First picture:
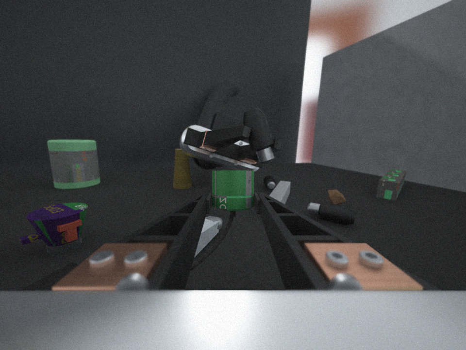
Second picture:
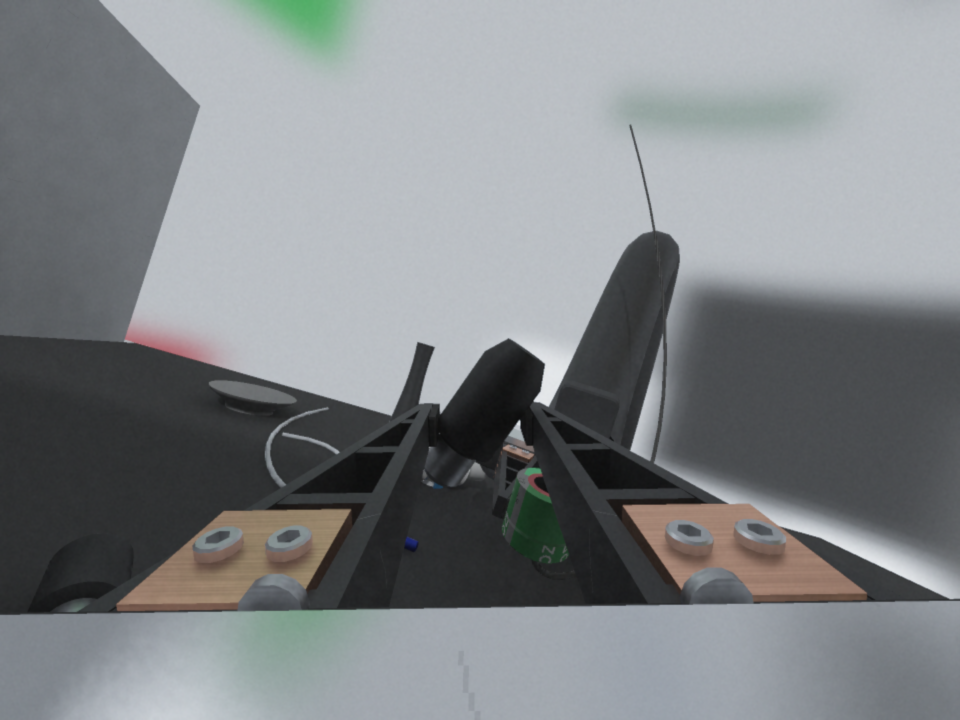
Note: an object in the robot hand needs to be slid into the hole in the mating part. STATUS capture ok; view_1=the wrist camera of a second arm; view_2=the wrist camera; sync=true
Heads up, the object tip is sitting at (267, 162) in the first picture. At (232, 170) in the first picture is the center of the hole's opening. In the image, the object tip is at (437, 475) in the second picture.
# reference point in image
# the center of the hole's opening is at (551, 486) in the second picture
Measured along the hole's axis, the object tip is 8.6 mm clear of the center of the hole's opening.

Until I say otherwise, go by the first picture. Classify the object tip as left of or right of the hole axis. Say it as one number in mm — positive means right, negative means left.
25.8

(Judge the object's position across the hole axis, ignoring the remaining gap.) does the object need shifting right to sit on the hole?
no

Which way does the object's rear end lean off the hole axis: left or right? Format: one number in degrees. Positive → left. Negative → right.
17.8

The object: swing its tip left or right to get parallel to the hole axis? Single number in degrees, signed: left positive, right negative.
17.8

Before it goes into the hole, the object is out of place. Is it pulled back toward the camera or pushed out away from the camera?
Pushed out

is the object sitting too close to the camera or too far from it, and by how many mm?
too far from the camera, 46.5 mm

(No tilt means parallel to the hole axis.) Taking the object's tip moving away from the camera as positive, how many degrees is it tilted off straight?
9.7°
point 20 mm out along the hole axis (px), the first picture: (232, 140)
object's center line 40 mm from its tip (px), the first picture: (253, 117)
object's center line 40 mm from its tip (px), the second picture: (514, 368)
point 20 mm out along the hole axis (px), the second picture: (566, 438)
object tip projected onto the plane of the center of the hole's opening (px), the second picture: (430, 501)
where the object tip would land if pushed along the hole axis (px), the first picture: (267, 171)

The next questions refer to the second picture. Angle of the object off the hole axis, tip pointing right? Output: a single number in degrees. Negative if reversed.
-19.8

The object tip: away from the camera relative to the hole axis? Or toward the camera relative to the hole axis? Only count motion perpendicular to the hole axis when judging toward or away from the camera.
toward

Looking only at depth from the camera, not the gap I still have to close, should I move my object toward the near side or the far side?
Toward the far side.

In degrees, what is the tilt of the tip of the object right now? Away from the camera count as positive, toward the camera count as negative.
-4.3°

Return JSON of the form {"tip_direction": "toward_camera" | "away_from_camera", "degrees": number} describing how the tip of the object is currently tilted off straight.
{"tip_direction": "toward_camera", "degrees": 4.3}
